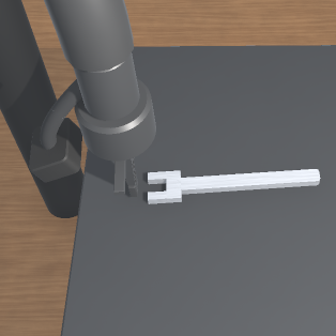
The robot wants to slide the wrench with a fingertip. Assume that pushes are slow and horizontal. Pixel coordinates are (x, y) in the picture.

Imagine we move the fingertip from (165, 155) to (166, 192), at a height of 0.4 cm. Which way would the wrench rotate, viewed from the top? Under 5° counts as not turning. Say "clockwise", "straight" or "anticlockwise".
anticlockwise
